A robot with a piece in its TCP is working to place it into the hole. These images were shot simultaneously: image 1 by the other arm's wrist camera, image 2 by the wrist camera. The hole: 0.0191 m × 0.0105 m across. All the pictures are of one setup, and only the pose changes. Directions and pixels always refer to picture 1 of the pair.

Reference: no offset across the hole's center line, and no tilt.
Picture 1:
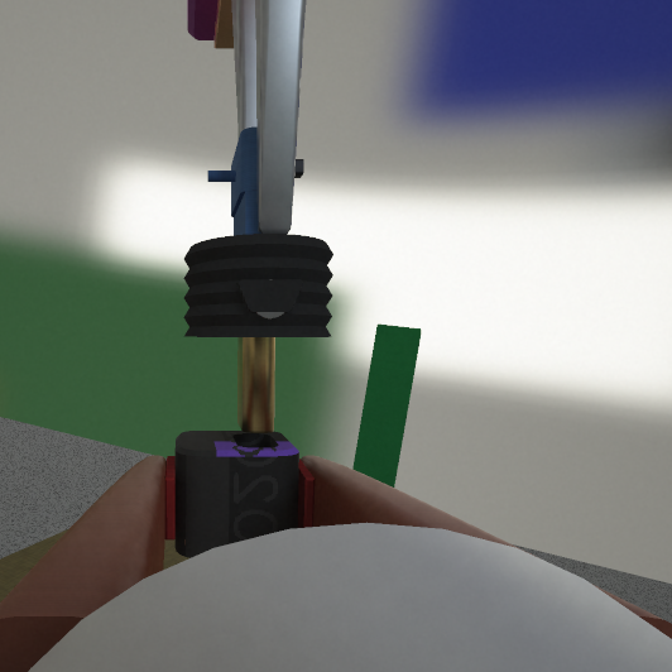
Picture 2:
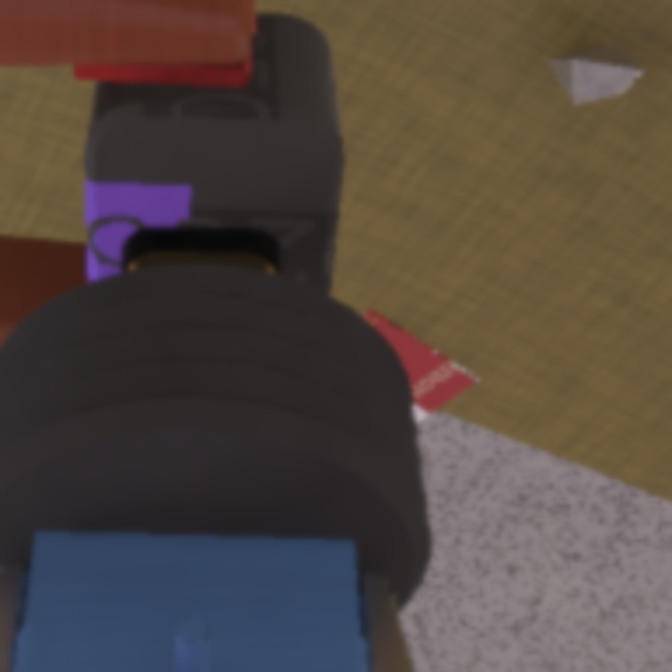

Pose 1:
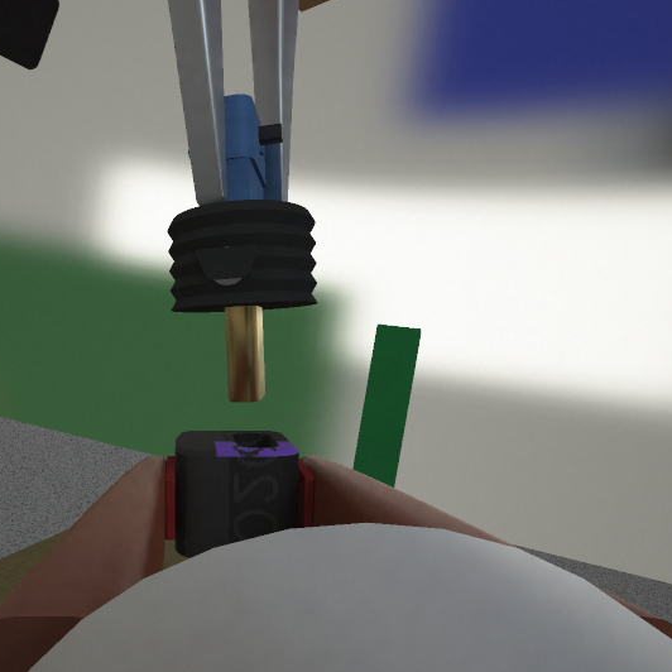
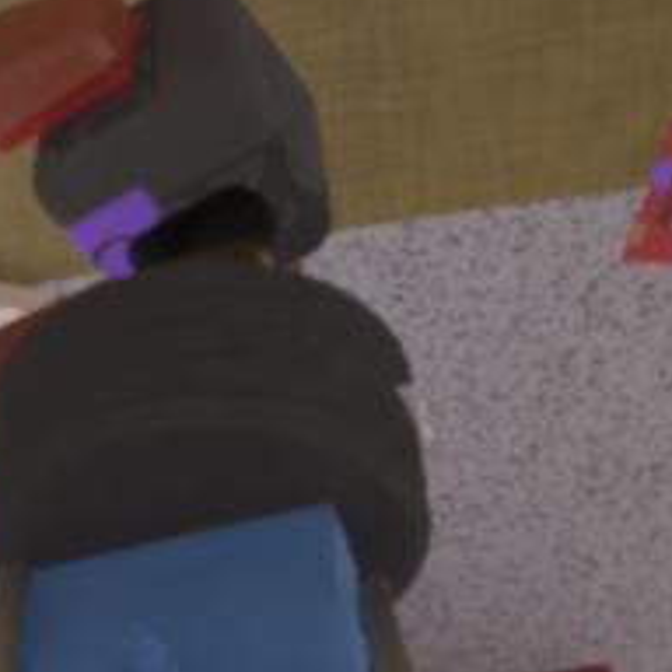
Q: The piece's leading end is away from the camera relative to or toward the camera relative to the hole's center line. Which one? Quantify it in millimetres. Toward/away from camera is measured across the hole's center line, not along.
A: Away, 1 mm
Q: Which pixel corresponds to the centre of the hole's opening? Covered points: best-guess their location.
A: [254, 440]
